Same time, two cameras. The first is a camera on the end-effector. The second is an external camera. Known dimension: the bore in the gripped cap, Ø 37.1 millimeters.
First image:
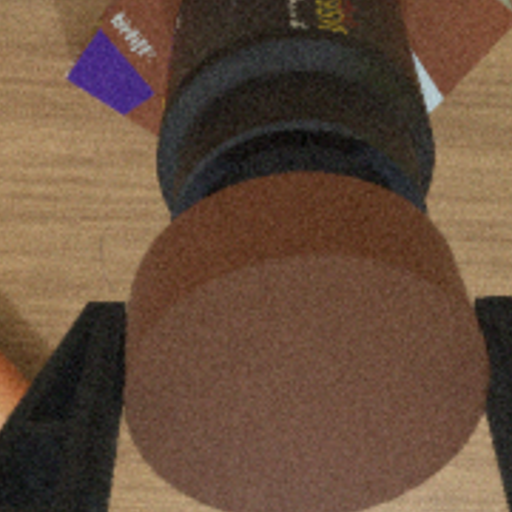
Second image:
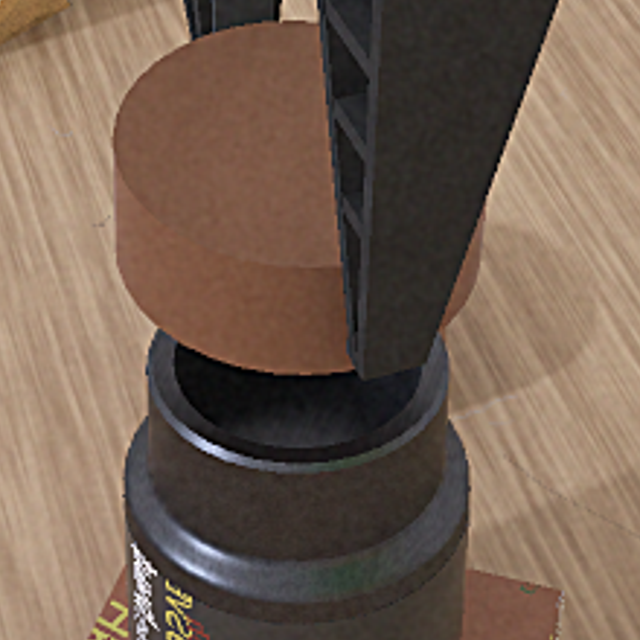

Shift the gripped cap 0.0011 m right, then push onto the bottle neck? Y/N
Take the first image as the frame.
No. Tilt the gripped cap's back end 3° left, pivoting on its leading end. Then make that move, and guide it straight on.
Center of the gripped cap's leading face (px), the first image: [295, 314]
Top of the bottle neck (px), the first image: [299, 239]
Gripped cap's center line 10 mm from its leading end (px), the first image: [302, 368]
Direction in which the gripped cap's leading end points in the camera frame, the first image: [-0.06, -0.65, 0.75]
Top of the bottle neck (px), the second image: [298, 359]
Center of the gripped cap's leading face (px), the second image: [298, 243]
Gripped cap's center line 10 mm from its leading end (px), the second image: [300, 177]
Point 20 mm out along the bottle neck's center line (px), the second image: [299, 226]
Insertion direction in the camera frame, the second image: [-0.01, 0.84, 0.55]
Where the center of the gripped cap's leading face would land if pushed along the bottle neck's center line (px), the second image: [296, 352]
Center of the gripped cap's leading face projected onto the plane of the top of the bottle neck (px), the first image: [291, 237]
